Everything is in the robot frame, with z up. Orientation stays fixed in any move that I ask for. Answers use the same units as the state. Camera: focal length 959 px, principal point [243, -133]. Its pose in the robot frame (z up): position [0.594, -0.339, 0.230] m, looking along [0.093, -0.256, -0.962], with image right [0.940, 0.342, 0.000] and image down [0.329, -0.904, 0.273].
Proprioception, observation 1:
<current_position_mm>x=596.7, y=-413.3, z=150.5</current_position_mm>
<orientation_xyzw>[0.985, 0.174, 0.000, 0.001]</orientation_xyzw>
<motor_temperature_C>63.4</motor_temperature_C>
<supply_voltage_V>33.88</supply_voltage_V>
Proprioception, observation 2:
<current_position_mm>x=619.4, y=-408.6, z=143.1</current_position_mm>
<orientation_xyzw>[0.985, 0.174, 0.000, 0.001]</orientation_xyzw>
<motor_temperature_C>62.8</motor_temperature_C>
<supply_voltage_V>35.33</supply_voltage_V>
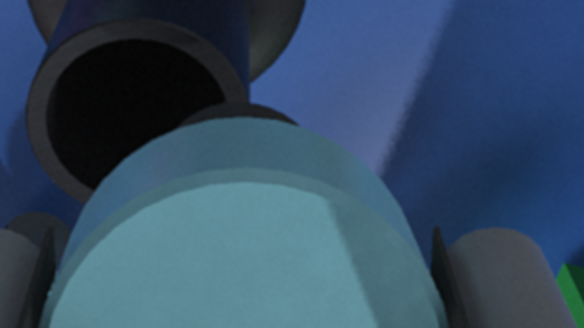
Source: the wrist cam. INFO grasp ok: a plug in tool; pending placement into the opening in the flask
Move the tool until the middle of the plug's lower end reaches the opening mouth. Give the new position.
x=603.9, y=-412.5, z=128.3
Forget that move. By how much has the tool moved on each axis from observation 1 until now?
x=22.7, y=4.7, z=-7.4
